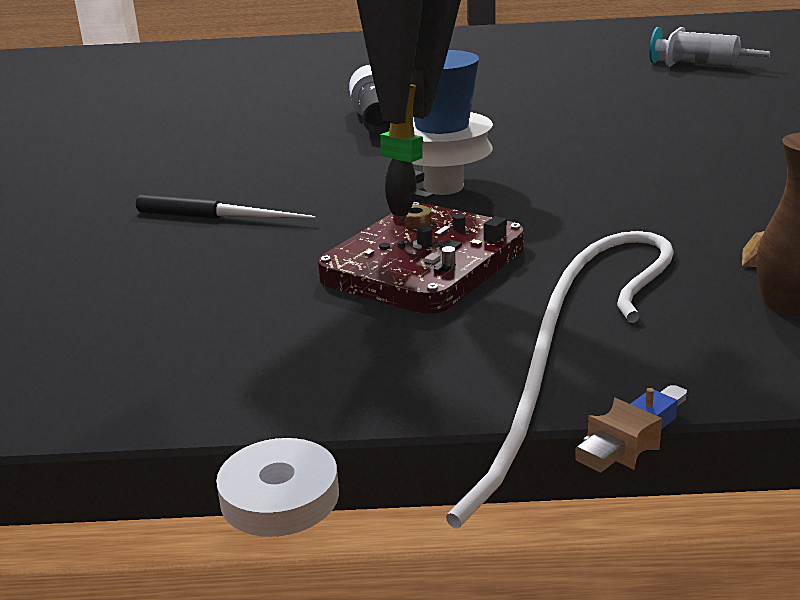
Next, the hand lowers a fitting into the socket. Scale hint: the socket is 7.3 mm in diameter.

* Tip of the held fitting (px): (399, 224)
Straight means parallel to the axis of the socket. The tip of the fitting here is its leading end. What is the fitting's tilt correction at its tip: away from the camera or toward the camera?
The tip needs 3.6° away from the camera.
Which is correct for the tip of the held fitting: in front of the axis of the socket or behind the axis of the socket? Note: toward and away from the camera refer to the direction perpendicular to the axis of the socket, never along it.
In front
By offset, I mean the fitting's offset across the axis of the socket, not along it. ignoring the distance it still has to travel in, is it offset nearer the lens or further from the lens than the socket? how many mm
nearer the lens, 16 mm
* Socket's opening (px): (415, 210)
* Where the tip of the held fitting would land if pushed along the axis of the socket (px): (399, 224)
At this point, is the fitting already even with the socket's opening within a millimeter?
Yes
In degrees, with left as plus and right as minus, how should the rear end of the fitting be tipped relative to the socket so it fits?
+3.9°
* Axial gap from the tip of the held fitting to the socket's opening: 0 mm
